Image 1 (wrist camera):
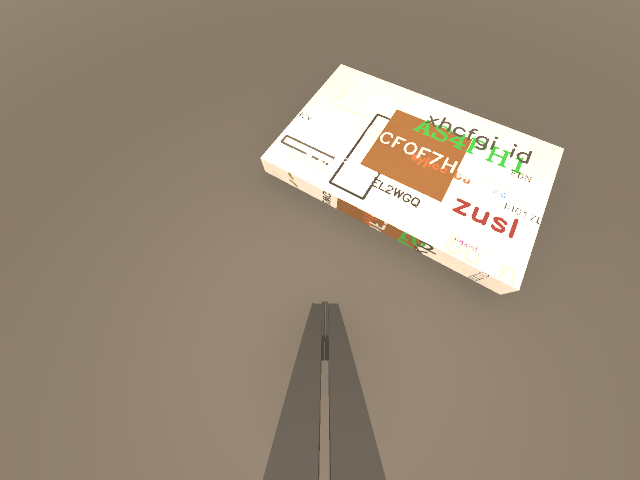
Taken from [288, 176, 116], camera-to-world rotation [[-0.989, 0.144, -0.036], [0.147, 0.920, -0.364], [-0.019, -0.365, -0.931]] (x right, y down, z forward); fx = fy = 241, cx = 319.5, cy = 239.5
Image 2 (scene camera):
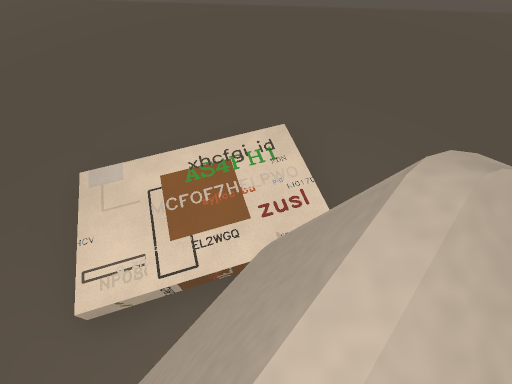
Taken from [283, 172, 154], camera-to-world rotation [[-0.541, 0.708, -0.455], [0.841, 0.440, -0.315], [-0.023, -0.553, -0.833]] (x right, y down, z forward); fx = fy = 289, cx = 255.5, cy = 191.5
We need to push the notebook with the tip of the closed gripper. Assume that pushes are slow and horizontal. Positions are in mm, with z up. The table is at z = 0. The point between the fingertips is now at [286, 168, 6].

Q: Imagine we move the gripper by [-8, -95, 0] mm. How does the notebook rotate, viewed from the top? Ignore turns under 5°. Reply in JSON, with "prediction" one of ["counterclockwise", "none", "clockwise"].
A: {"prediction": "clockwise"}

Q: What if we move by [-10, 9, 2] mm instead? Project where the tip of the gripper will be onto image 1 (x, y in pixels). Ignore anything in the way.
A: [351, 330]
